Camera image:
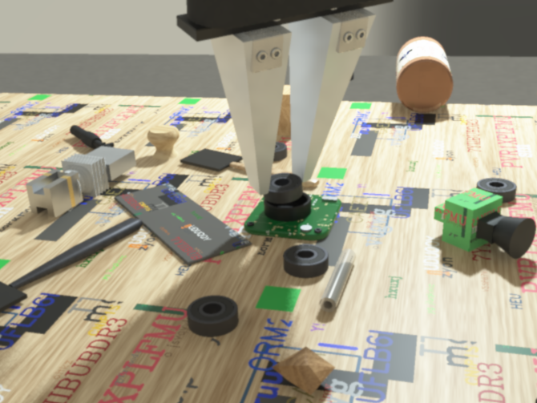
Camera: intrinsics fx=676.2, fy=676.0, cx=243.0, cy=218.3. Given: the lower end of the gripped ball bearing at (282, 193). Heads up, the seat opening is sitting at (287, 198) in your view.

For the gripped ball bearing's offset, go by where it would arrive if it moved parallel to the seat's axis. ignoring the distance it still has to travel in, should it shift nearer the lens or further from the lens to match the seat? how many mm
further from the lens, 2.9 mm

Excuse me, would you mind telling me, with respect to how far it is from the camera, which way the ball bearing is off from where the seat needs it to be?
Too near the camera

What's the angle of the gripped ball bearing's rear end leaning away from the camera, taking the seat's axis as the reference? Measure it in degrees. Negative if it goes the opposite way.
-6.6

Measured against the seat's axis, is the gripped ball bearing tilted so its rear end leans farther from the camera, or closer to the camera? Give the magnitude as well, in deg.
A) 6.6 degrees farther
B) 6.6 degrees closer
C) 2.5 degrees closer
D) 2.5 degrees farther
B

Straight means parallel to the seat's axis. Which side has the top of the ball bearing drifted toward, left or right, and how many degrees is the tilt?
Left, 3.6°
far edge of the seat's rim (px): (287, 190)
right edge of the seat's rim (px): (307, 198)
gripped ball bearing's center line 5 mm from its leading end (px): (282, 186)
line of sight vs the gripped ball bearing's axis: 60.0 degrees
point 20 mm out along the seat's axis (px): (286, 168)
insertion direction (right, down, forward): [0.05, 0.90, 0.43]
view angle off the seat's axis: 66.1 degrees
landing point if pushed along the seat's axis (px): (283, 200)
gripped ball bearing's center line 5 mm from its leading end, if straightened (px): (282, 185)
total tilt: 7.5 degrees
